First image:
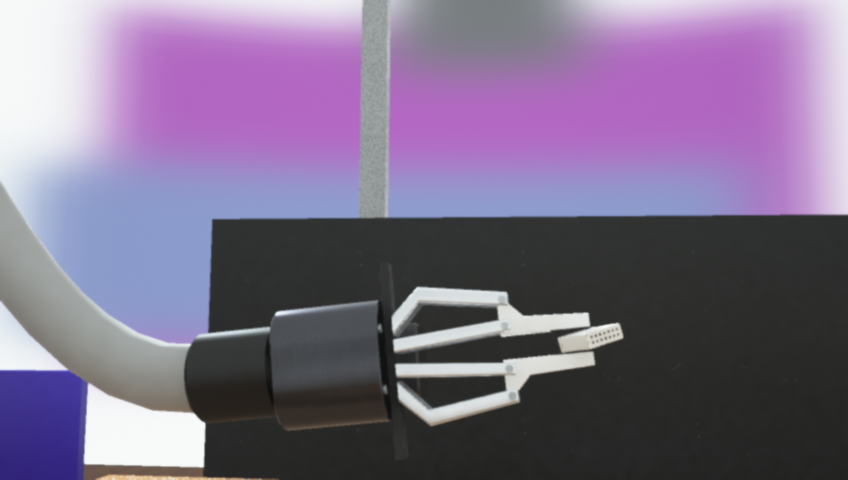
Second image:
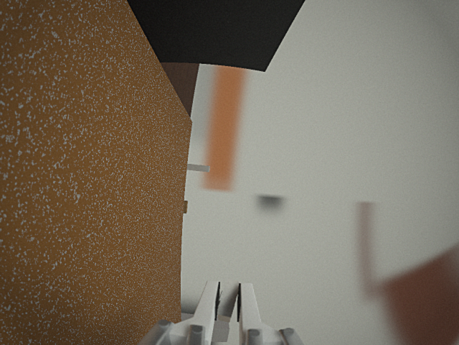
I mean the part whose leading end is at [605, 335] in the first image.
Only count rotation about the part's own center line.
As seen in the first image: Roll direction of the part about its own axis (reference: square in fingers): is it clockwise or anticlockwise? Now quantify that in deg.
Anticlockwise, 11 deg
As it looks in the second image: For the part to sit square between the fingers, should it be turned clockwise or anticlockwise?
Anticlockwise
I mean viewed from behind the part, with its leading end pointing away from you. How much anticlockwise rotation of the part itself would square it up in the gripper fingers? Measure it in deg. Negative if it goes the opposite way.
11
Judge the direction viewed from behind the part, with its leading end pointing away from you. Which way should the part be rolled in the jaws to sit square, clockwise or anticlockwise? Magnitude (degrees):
Anticlockwise, 11 deg
